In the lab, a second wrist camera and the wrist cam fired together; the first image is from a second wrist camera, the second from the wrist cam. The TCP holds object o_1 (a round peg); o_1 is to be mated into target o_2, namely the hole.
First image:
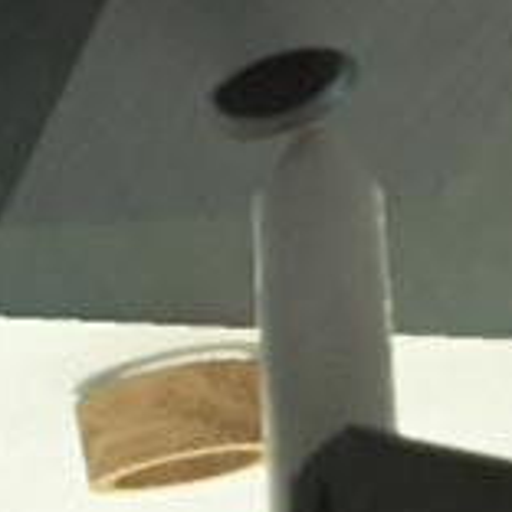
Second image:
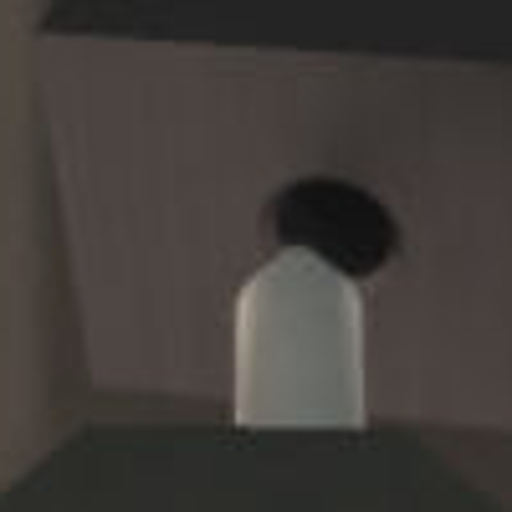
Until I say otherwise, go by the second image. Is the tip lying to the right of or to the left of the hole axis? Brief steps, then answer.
Tip at (298, 261), hole at (331, 238)
Gap along the axis ≈ 2.5 mm
Pushed straight in, it lands at (310, 233)
Its miss has a component of 21.1 px to the left
Scale that way ≈ 18.24 px/mm
Offset = 21.1 / 18.24 = 1.2 mm
So: Left
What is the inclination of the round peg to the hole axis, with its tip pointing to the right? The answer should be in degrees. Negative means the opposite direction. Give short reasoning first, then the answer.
Tip at (298, 261)
10 mm back along its center line: (300, 388)
If it were straight, that would be at (247, 379)
The difference has a component of 51.8 px to the right
At about 19.79 px/mm, that's 51.8 / 19.79 = 2.6 mm
Its back end leans asin(2.6 / 10) = 15° that way, so its tip points to the left
So: -15
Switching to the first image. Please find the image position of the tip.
(313, 140)
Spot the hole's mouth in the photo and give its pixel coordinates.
(281, 95)
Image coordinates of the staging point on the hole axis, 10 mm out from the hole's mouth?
(334, 270)
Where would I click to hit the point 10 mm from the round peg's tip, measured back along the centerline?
(323, 308)
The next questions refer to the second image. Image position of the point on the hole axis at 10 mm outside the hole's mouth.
(283, 353)
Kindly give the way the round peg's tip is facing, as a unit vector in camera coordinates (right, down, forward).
[0.00, -0.55, 0.84]
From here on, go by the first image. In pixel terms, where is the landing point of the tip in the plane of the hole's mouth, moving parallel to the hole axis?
(300, 96)
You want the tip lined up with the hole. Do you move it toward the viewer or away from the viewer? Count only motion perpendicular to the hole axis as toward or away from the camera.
Toward
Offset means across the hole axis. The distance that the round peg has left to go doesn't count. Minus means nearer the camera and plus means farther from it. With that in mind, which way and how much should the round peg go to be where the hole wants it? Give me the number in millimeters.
-0.8 mm
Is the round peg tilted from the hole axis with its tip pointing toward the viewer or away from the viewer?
Away
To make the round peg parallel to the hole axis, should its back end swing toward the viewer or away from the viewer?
Away
